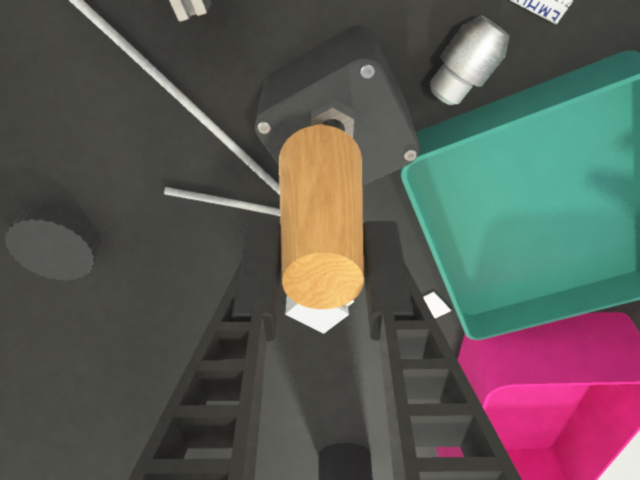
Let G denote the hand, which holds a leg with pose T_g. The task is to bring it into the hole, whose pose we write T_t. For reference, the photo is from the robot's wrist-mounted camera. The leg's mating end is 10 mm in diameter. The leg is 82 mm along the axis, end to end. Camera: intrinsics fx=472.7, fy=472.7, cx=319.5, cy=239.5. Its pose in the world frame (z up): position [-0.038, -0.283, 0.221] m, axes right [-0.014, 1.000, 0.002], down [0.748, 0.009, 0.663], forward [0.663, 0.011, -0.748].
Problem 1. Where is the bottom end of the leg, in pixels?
(319, 134)
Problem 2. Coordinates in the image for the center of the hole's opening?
(332, 130)
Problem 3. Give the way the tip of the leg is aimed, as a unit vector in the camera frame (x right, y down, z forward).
[-0.01, -0.65, 0.76]
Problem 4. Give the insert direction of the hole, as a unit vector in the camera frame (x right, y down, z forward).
[0.00, -0.66, 0.75]
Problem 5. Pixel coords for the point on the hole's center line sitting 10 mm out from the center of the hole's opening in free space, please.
(332, 143)
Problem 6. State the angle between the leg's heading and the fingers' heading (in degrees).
2
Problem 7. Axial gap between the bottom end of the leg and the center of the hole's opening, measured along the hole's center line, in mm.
2.5 mm
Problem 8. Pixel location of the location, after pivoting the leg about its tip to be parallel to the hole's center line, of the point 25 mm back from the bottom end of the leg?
(319, 169)
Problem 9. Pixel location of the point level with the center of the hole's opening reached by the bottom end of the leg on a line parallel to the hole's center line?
(319, 131)
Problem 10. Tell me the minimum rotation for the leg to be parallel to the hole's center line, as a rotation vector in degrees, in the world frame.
[0, 1, 0]
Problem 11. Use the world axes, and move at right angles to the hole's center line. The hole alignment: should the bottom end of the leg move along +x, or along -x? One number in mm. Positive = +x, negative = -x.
-0.5
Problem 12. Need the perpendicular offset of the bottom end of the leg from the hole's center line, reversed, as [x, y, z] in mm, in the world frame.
[-0.5, 5.0, 0.0]
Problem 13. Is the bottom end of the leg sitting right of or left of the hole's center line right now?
Left
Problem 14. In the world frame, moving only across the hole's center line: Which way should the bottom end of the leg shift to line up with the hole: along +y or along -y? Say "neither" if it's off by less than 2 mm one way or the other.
+y
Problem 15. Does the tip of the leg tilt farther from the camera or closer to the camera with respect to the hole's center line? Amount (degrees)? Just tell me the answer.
1° farther
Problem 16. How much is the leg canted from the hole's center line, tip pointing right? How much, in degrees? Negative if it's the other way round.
-1
